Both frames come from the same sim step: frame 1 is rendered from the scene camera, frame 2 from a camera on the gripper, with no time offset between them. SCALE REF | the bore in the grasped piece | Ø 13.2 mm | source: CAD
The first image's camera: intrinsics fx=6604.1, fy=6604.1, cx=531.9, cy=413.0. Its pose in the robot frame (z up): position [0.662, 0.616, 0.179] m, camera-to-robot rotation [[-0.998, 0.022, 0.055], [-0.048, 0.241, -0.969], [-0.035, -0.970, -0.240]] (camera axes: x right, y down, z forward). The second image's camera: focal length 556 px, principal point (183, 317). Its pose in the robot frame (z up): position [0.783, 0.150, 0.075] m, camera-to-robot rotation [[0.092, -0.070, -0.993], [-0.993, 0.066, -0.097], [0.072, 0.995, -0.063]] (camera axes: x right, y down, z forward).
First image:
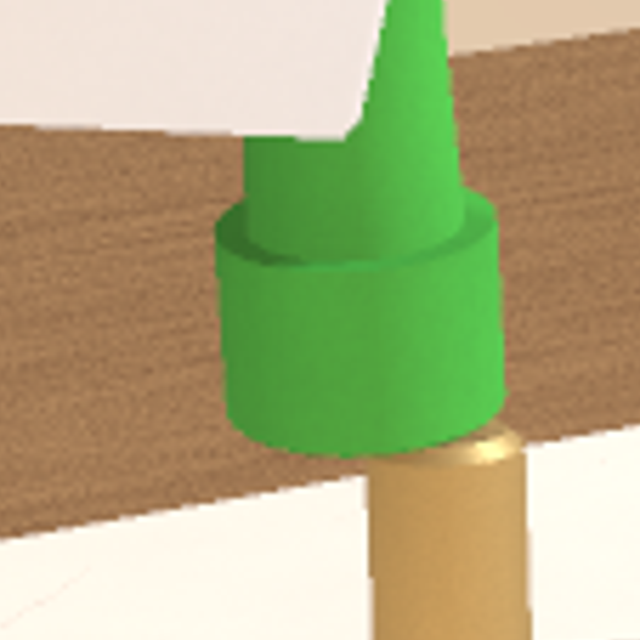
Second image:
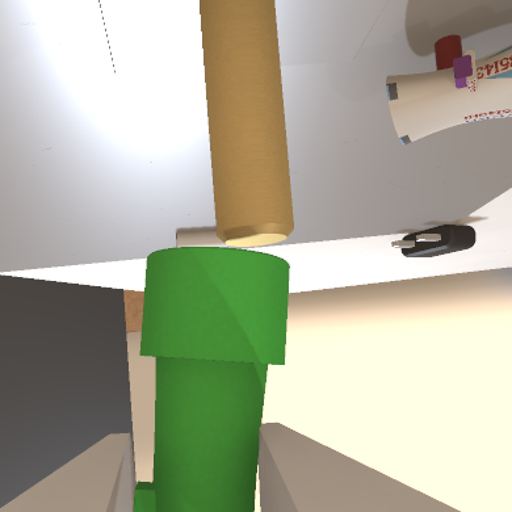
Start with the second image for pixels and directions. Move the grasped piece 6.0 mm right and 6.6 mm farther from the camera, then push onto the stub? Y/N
No. Swing the grasped piece's rear end 7.8 deg right, pivoting on its leading end. Then make that move, and push it straight on.
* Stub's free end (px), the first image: (443, 430)
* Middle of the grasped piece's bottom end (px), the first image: (366, 405)
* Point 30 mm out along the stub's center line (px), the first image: (428, 43)
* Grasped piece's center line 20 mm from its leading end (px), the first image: (351, 154)
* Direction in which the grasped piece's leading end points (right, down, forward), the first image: [0.05, 0.93, 0.37]
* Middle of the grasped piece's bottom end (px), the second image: (217, 261)
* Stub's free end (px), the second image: (255, 240)
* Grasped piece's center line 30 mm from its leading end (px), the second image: (205, 467)
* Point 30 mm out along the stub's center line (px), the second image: (271, 430)
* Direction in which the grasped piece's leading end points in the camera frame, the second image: [0.07, -0.99, 0.08]
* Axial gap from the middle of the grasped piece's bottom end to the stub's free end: 3.9 mm
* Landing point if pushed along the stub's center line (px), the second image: (215, 235)
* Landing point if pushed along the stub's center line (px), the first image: (368, 455)
